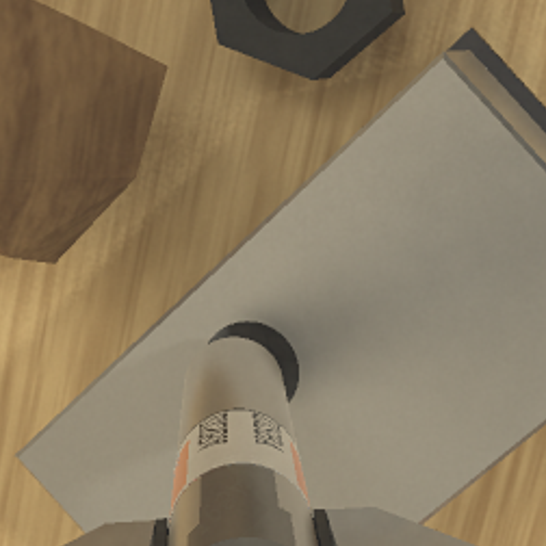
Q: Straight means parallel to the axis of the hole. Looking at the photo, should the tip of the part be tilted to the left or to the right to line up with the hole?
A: To the right.
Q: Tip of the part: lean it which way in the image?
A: Right
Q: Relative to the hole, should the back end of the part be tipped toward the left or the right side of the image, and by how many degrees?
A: Toward the left side, 15.7 degrees
